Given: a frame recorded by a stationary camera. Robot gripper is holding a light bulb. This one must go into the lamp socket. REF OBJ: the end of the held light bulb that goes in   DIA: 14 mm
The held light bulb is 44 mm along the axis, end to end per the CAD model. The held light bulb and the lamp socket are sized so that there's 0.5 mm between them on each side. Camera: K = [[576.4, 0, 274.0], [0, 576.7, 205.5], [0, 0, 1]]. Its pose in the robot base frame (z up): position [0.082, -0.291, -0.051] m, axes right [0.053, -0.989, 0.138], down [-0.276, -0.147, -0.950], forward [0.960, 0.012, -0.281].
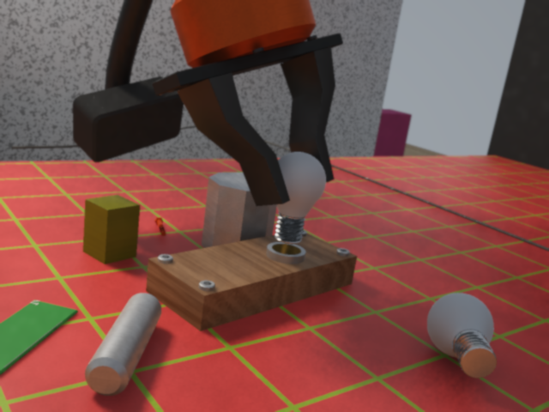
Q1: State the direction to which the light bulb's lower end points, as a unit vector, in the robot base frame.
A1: [-0.01, 0.01, -1.00]
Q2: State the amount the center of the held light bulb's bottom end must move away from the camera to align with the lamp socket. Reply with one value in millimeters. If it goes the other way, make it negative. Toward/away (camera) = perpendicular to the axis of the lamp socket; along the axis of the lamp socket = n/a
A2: -0.1
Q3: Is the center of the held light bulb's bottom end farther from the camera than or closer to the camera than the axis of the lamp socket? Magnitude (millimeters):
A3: 0.1 mm farther
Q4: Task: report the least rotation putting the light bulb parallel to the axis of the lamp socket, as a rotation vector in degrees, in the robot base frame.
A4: [0, 0, 0]
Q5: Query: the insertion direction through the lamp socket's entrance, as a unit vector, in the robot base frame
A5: [0.00, 0.00, -1.00]
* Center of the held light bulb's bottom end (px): (288, 239)
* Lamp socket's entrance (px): (286, 249)
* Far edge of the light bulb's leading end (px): (288, 235)
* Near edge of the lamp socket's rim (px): (285, 254)
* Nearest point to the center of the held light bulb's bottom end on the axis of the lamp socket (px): (288, 239)
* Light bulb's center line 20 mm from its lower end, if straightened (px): (293, 201)
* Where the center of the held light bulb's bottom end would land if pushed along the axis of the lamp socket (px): (286, 249)
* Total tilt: 1°
